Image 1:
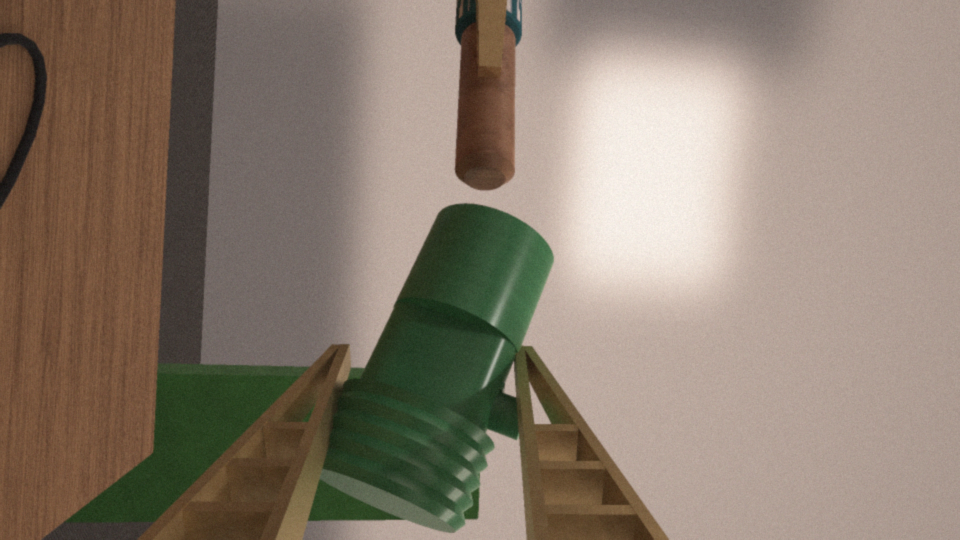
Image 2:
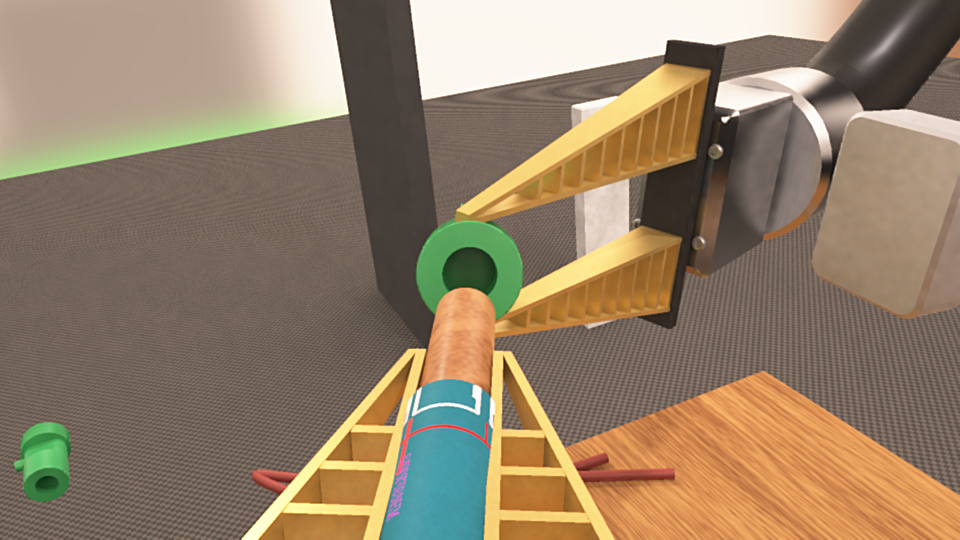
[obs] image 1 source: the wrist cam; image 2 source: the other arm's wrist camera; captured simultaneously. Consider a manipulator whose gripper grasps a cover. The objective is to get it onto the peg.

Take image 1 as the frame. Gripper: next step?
Swing the cover's rear end 20 degrees to the right, pivoting on its leading end. Move the cover 2.2 mm to the left. Then slide it straight on.
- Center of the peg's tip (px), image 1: (484, 178)
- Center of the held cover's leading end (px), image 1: (494, 240)
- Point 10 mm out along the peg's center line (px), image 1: (483, 221)
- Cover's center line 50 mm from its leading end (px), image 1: (384, 494)
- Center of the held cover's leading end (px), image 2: (469, 274)
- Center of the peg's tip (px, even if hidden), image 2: (466, 310)
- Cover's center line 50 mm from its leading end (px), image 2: (470, 265)
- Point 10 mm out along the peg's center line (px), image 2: (469, 291)
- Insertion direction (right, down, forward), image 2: [-0.04, 0.38, -0.92]
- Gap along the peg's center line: 14.1 mm
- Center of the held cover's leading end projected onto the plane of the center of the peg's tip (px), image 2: (466, 301)
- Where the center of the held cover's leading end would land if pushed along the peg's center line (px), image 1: (495, 179)
